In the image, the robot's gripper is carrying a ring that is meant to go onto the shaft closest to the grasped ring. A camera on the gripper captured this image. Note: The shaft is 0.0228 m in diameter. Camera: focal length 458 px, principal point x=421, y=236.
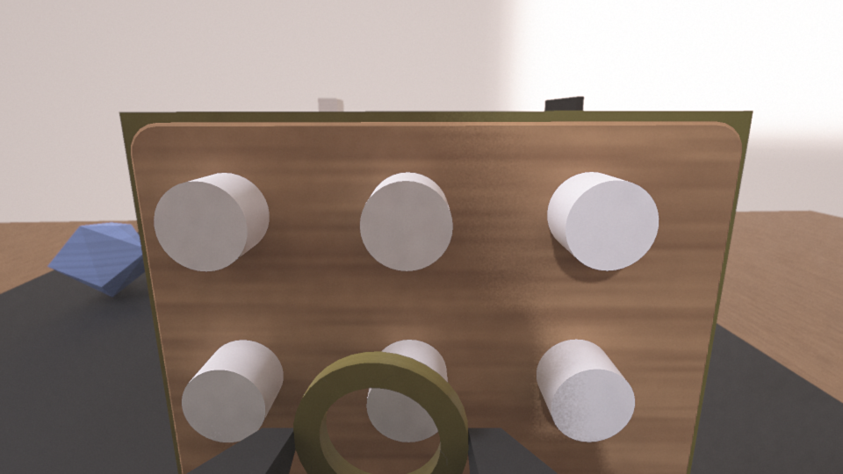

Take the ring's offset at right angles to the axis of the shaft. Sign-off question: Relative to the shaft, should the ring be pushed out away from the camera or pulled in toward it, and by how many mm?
Out away from the camera, 6.8 mm

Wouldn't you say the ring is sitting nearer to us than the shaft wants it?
Yes

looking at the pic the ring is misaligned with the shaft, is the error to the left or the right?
to the left

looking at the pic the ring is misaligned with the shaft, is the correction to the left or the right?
to the right

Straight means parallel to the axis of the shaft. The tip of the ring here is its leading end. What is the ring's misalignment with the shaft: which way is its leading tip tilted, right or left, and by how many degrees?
Right, 6 degrees

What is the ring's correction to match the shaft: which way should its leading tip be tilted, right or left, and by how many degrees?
Left, 6 degrees
